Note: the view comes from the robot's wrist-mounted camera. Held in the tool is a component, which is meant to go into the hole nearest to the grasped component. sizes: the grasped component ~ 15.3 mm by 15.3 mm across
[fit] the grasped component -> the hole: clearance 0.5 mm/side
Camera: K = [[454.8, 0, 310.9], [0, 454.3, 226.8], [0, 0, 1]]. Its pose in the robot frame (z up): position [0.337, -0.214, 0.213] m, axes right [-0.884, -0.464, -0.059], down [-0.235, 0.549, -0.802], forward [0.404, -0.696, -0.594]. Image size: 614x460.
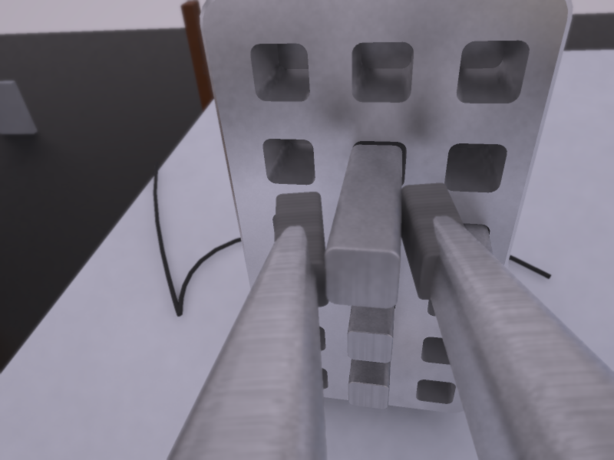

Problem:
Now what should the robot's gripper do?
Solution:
Swing the component's rear end 4° away from the camera, pivoting on its tip. Shift the component 1 mm right. Then push it straight in.
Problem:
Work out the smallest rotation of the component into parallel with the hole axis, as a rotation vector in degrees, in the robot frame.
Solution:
[-4, -1, 0]
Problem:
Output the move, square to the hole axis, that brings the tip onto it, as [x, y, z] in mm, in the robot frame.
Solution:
[-0.7, -0.2, -0.1]
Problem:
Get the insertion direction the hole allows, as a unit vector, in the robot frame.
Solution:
[0.30, -0.95, 0.00]
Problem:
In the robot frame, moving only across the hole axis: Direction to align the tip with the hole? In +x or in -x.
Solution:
-x
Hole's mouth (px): (378, 165)
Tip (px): (375, 168)
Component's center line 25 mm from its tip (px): (370, 208)
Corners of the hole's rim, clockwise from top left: (352, 140), (407, 142), (403, 189), (352, 186)
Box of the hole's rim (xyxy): [352, 140, 407, 189]
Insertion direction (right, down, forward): [0.18, -0.59, 0.79]
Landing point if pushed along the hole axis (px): (376, 165)
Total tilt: 4°
